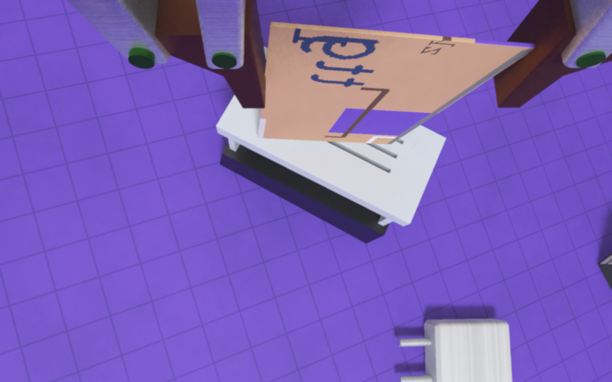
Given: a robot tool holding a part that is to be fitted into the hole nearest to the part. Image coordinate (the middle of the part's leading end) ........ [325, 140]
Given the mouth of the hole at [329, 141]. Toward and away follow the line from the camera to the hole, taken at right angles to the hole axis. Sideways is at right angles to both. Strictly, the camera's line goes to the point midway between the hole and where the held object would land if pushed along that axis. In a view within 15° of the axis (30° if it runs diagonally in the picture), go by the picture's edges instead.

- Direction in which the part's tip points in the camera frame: [-0.14, 0.12, 0.98]
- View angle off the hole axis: 22.3 degrees
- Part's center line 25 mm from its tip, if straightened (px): [337, 115]
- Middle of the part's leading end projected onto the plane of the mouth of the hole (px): [324, 142]
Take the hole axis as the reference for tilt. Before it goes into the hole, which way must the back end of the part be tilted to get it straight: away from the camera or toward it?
The back end must be tilted 4.9° away from the camera.
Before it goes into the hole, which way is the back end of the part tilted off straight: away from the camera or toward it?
The back end is tilted 4.9° toward the camera.
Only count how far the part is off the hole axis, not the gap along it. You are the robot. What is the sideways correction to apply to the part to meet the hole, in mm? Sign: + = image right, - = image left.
+1.6 mm
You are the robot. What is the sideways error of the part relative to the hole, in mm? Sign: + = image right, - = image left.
-1.6 mm
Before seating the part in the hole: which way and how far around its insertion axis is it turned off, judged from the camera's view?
counterclockwise 26.0°
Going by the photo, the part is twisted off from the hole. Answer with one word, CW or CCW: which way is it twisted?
CCW
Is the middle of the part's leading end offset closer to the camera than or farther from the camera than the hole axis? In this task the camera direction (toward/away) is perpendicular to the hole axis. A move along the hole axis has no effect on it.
Closer
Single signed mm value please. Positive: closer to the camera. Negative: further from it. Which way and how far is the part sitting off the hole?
1.6
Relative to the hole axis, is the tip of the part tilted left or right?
Left
